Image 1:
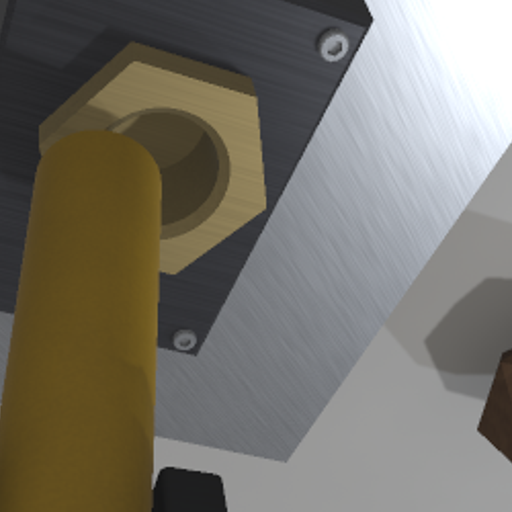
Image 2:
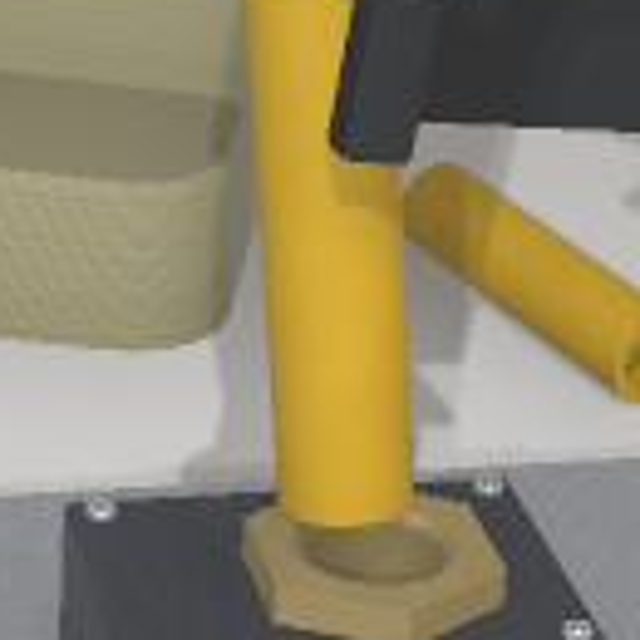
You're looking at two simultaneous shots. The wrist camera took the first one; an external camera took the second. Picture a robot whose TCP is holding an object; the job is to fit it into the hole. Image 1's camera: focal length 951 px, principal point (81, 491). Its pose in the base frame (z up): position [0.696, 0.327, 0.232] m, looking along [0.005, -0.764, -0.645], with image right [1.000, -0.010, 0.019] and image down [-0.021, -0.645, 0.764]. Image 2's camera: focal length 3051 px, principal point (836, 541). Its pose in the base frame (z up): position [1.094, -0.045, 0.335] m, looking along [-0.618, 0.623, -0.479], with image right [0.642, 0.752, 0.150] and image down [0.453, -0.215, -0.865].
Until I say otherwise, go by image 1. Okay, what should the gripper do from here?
Swing the object's tail end 5 degrees right and 4 degrees closer to the camera, pivoting on its tip. Shift the object 11.1 mm right and 2.2 mm farther from the camera. Then slide it straight in.
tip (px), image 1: (98, 185)
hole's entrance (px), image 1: (156, 178)
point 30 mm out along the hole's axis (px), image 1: (168, 273)
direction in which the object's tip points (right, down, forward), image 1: [0.07, -0.82, 0.57]
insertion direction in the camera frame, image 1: [-0.02, -0.76, 0.64]
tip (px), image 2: (346, 494)
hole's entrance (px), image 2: (375, 543)
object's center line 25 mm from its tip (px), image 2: (339, 366)
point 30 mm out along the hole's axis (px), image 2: (388, 390)
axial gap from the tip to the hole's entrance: 3.8 mm
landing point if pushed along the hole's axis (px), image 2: (344, 513)
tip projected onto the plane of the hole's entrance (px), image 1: (97, 174)
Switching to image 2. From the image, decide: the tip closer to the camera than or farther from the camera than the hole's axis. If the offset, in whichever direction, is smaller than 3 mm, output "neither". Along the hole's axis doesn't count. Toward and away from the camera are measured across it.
farther
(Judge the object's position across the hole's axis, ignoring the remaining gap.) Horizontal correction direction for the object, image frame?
right
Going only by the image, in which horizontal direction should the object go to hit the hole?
Rightward
